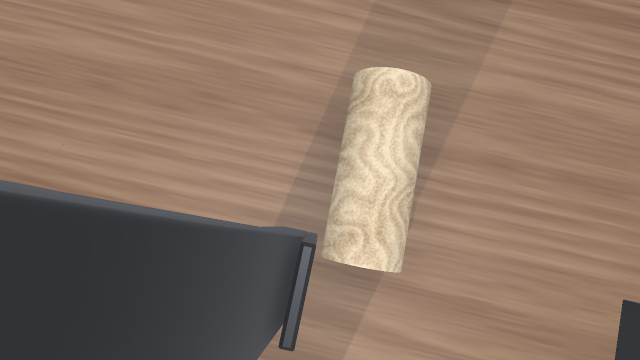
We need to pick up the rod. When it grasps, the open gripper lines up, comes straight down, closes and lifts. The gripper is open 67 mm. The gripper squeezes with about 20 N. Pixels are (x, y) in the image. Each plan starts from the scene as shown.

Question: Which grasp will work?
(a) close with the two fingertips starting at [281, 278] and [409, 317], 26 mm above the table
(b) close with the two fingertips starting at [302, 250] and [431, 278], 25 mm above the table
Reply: (b)
